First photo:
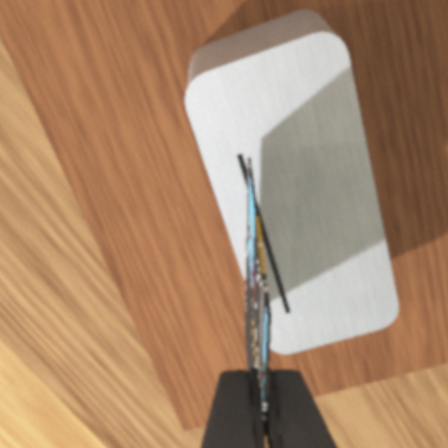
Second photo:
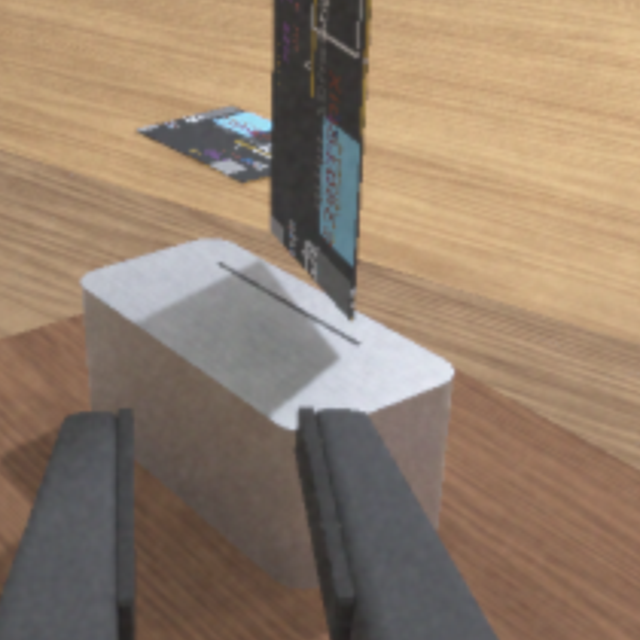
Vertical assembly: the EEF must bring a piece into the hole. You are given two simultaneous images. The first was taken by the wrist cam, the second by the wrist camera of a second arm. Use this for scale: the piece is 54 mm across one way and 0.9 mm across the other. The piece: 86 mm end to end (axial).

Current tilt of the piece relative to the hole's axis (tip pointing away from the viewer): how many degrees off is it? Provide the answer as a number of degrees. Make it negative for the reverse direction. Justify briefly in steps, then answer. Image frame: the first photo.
If it were straight, the piece would be seen about 25° from end-on
It's seen about 25° from end-on
Its tail end leans 25 - 25 = 0°
Answer: 0

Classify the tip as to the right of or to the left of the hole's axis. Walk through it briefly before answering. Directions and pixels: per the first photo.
Tip at (247, 247), hole at (265, 239)
Gap along the axis ≈ 6.6 mm
Pushed straight in, it lands at (246, 238)
Its miss has a component of 18.9 px to the left
Scale that way ≈ 3.29 px/mm
Offset = 18.9 / 3.29 = 5.7 mm
Answer: left

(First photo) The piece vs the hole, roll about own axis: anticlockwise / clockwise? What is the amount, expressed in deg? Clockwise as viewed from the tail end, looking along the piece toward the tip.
18 degrees clockwise
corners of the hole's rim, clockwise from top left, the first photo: (236, 156), (242, 154), (290, 311), (285, 312)
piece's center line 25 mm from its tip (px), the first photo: (251, 287)
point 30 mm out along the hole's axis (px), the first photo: (272, 285)
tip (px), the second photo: (308, 273)
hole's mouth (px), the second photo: (284, 301)
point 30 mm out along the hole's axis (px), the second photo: (286, 181)
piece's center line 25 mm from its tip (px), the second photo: (312, 171)
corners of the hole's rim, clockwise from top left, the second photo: (216, 264), (222, 262), (360, 342), (354, 345)
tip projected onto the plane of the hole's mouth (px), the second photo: (307, 298)
